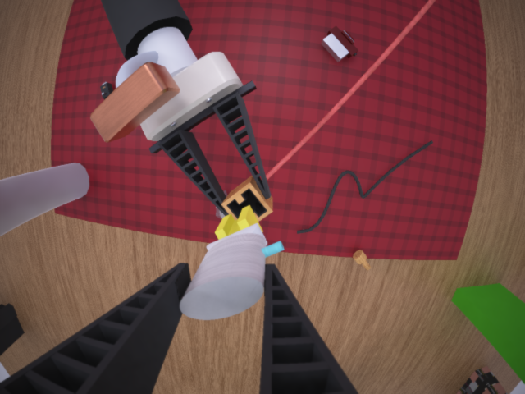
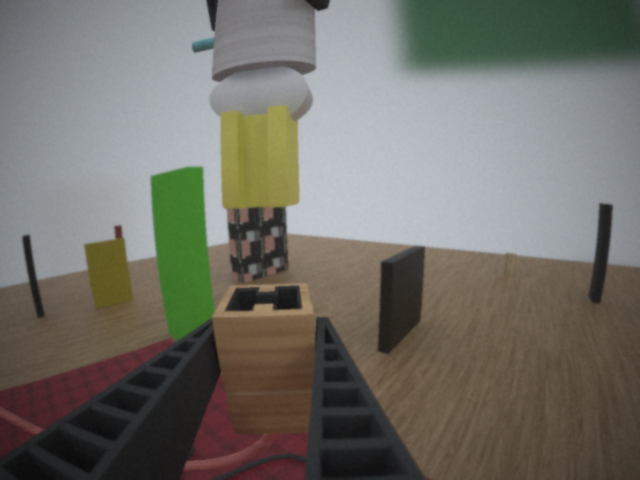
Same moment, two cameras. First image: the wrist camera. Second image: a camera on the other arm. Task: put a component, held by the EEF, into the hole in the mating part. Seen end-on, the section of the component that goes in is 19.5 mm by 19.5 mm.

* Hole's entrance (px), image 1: (246,208)
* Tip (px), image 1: (243,223)
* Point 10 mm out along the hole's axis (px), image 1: (245,211)
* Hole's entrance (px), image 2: (265,297)
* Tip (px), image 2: (263,206)
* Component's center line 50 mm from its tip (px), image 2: (262,55)
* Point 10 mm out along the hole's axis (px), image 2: (263,267)
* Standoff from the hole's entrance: 29.0 mm
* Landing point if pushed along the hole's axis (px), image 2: (268,295)
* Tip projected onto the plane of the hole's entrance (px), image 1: (247,210)
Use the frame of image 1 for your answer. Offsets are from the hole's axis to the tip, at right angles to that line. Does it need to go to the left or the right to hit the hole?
left
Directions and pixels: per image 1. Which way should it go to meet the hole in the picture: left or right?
Left
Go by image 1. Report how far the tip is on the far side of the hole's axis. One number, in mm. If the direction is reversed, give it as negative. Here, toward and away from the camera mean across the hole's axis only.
1.9
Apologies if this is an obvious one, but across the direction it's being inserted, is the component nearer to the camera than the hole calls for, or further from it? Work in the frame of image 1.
further
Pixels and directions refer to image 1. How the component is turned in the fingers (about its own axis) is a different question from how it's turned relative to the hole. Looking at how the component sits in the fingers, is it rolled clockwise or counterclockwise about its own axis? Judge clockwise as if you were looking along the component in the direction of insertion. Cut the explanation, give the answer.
Counterclockwise
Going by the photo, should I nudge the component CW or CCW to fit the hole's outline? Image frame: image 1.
Nudge it 12° CCW.
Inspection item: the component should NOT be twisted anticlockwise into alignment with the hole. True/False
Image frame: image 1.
False
